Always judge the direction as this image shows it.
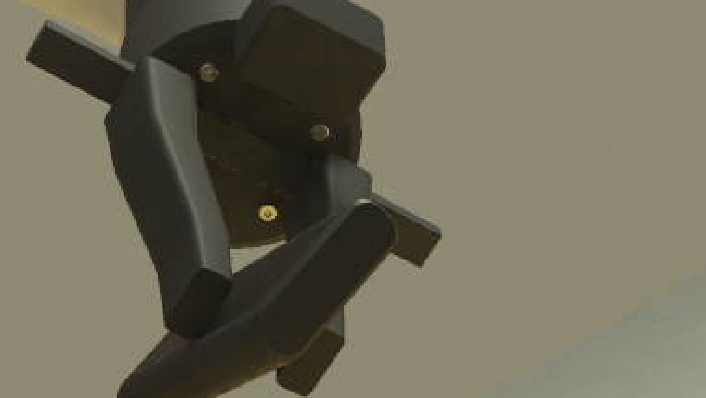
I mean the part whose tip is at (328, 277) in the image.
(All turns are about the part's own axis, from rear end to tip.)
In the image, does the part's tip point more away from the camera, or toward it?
Toward
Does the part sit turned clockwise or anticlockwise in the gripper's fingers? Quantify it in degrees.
19.6° clockwise
